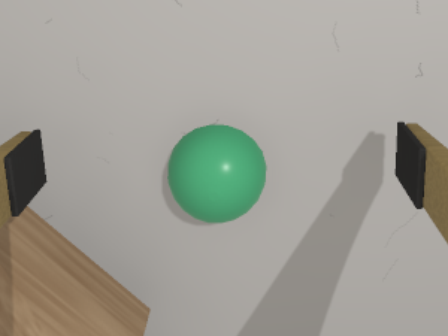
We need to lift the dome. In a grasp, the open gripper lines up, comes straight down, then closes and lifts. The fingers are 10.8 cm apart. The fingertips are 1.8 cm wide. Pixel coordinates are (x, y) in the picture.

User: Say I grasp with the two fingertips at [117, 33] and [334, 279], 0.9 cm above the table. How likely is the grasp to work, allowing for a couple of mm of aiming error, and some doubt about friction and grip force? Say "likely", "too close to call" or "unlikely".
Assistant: too close to call
